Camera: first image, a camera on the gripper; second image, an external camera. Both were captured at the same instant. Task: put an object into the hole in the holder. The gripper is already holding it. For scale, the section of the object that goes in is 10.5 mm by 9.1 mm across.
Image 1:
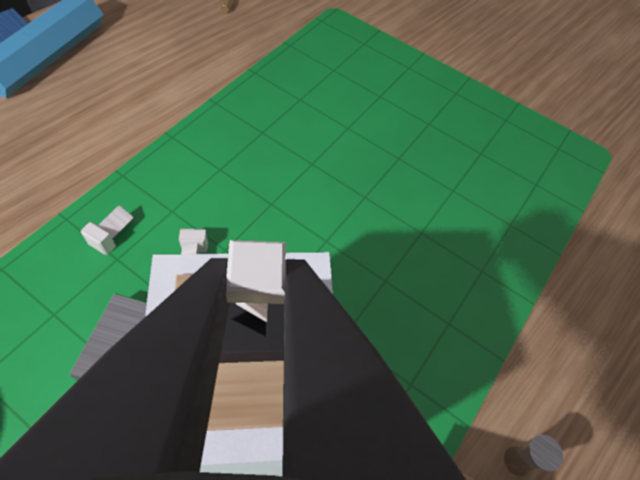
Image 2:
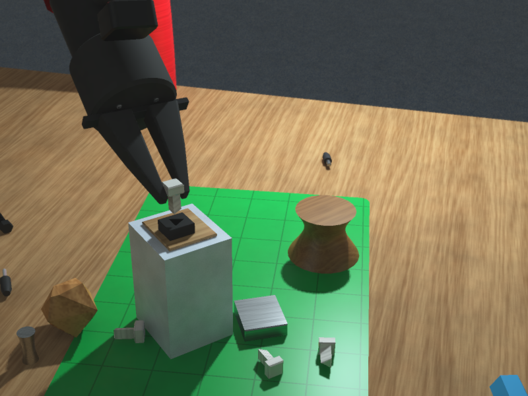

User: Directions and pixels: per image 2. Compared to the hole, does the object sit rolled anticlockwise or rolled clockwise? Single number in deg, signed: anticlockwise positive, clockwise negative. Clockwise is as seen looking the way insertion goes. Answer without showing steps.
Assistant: -3

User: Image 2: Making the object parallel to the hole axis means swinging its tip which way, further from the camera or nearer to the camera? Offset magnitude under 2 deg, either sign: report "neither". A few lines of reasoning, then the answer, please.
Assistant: If it were straight, the object would be seen about 60° from end-on
It's seen about 61° from end-on
Its top leans 61 - 60 = 1° further from the camera, so its tip points nearer to the camera
=> neither

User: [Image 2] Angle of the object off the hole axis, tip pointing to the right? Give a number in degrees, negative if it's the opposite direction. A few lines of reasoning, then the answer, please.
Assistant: Tip at (174, 211)
20 mm back along its center line: (172, 190)
If it were straight, that would be at (173, 190)
The difference has a component of 0.8 px to the left
At about 1.22 px/mm, that's 0.8 / 1.22 = 0.7 mm
Its top leans asin(0.7 / 20) = 2° that way, so its tip points to the right
=> +2
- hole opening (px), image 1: (255, 317)
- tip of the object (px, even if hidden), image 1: (256, 305)
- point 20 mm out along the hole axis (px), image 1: (253, 290)
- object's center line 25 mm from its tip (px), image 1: (256, 267)
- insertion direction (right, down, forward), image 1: [-0.09, 0.52, 0.85]
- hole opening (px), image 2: (176, 221)
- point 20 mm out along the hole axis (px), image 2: (175, 200)
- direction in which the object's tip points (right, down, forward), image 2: [0.03, 0.88, 0.47]
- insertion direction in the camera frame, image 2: [-0.01, 0.87, 0.49]
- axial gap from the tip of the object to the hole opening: 9.7 mm
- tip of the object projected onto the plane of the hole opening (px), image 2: (175, 221)
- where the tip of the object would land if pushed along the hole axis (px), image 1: (257, 317)
